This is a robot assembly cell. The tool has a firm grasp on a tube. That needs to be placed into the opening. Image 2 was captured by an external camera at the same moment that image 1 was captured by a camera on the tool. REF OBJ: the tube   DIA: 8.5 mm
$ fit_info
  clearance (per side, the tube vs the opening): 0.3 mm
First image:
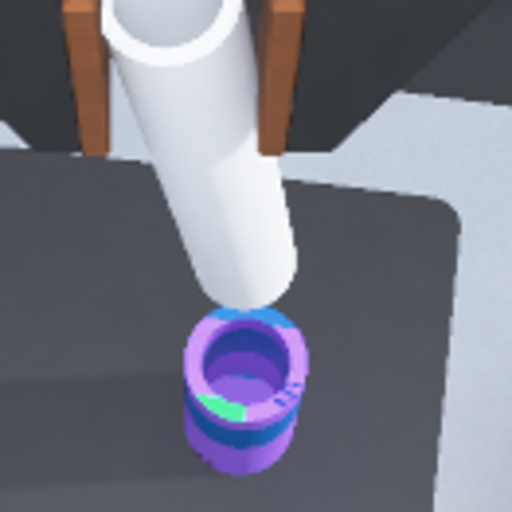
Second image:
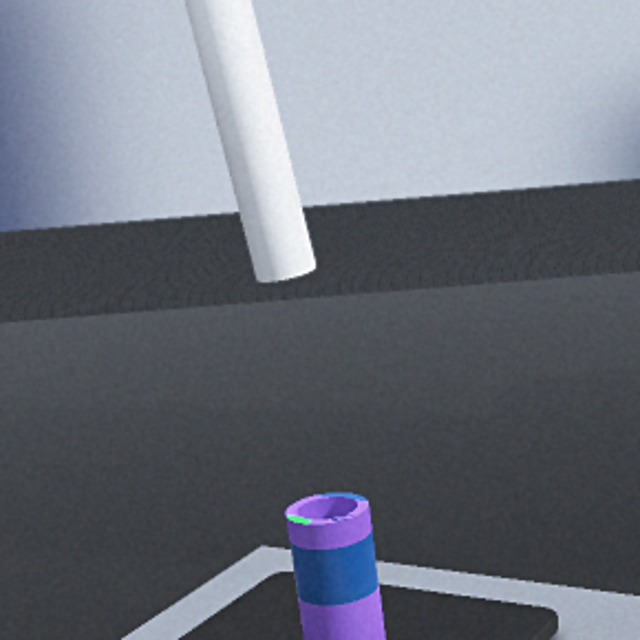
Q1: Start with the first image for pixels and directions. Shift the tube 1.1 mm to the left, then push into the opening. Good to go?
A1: Not yet. That move goes the wrong way. Tilt the tube's rear end 6 deg to the right and 2 deg toward the top of the picture, pivoting on its tip. Move the tube 1.1 mm to the right. Then push it straight in.
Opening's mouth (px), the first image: (246, 361)
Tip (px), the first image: (245, 261)
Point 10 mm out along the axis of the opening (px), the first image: (249, 335)
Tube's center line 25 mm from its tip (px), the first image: (219, 171)
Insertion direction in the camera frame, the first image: [0.00, 0.21, 0.98]
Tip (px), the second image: (286, 273)
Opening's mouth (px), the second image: (327, 508)
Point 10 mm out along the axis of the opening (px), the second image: (318, 444)
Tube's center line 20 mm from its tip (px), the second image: (250, 130)
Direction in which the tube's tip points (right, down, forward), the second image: [0.19, 0.92, 0.35]
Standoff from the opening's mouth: 35.7 mm
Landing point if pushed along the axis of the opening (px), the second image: (319, 508)
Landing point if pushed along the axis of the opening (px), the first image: (234, 366)
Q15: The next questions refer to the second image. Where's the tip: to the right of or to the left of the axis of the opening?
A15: Left
